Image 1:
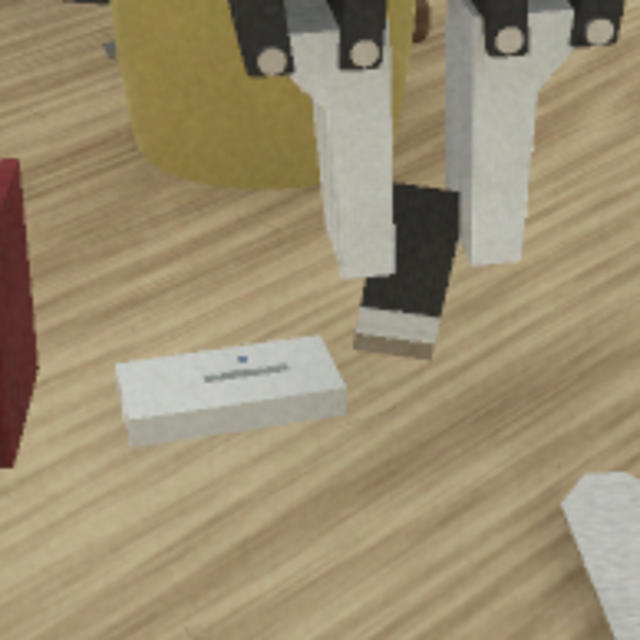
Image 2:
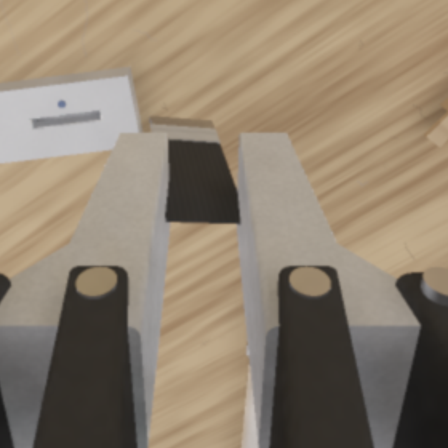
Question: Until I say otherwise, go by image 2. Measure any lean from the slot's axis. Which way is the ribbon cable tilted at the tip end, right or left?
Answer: Left
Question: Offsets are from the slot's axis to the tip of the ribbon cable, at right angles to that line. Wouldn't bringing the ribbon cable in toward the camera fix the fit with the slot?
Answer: No
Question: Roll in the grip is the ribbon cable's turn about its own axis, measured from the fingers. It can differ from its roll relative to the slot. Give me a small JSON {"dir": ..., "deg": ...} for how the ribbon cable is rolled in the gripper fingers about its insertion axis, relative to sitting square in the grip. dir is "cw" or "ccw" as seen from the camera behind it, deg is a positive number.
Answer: {"dir": "cw", "deg": 10}
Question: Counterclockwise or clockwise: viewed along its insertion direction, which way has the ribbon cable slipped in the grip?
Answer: It has slipped clockwise in the grip.
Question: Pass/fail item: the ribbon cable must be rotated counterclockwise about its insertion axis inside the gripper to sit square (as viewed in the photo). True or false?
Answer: True
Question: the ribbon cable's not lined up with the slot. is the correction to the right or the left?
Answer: to the left
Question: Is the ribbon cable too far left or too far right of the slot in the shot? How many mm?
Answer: Right, 27.0 mm
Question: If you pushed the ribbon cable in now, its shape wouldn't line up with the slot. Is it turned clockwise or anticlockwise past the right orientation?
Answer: It's turned clockwise past it.
